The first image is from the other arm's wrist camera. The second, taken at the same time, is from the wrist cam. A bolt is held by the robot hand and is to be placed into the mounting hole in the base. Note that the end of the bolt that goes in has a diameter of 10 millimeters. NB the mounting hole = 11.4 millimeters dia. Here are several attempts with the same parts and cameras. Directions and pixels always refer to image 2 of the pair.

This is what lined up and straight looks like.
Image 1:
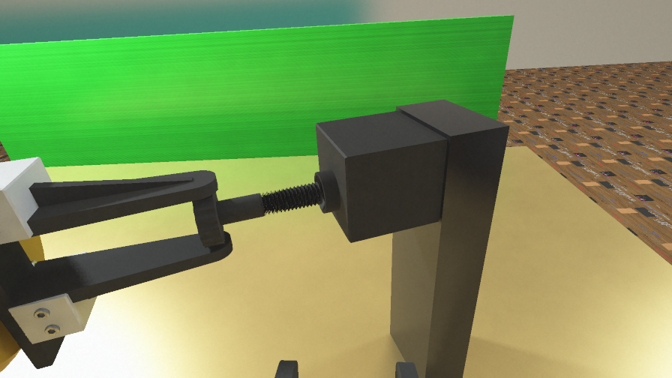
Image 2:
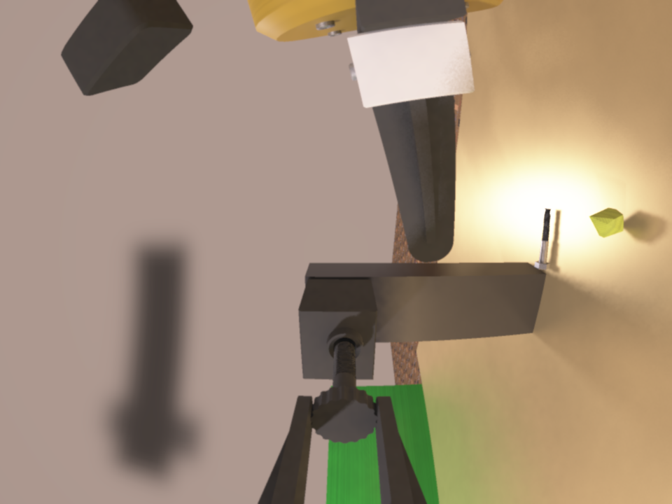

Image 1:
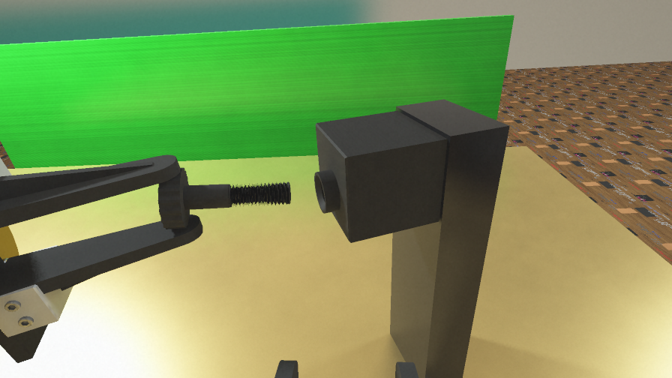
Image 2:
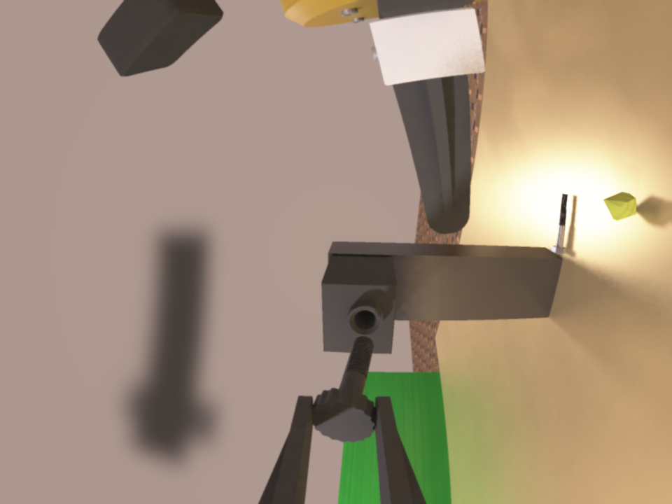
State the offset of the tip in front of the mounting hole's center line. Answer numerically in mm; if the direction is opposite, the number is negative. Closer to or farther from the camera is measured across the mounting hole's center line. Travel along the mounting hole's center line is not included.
-5
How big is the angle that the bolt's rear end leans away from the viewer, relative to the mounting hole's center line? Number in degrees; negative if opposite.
3.8
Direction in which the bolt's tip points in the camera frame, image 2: [0.23, -0.36, 0.90]
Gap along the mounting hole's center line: 12 mm

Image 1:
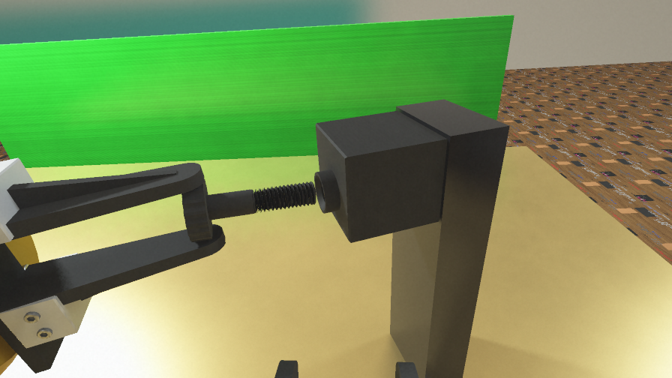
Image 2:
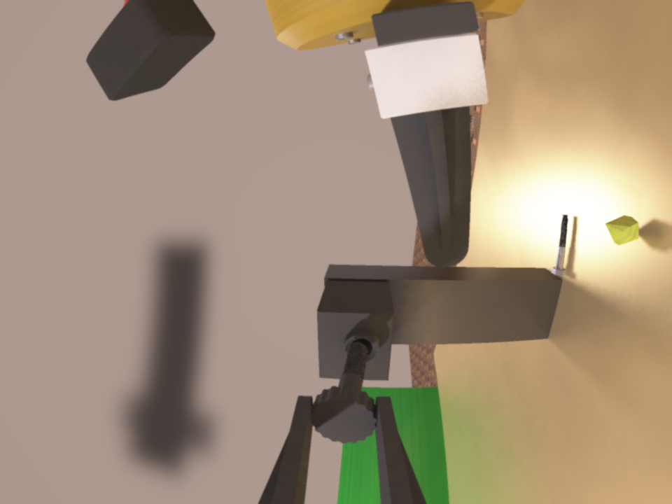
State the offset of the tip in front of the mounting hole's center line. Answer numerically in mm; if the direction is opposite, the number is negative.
2
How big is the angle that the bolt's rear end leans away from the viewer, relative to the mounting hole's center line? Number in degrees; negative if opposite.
-0.1
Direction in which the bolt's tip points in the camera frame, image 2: [0.16, -0.27, 0.95]
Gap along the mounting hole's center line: 3 mm

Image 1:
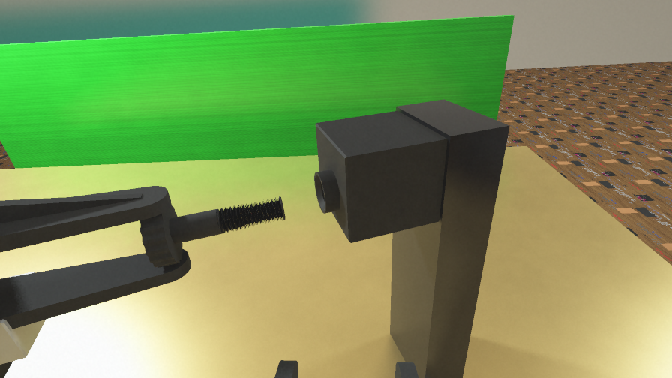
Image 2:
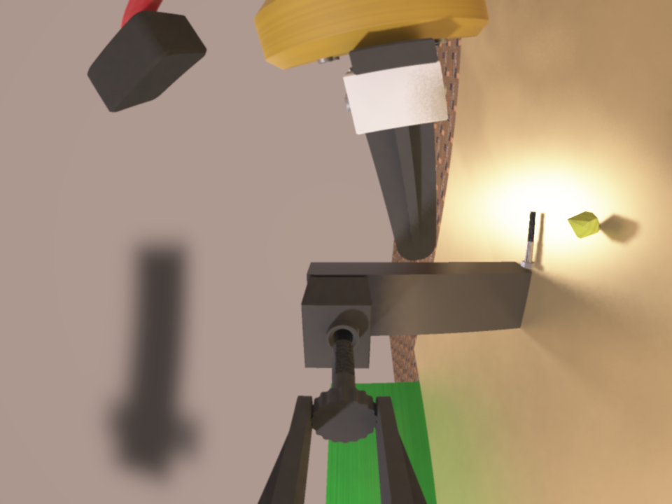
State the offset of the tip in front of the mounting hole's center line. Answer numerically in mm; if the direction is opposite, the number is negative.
6
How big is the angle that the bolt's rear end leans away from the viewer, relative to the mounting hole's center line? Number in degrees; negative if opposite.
1.8
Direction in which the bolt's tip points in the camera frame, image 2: [0.01, -0.30, 0.95]
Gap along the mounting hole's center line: 17 mm
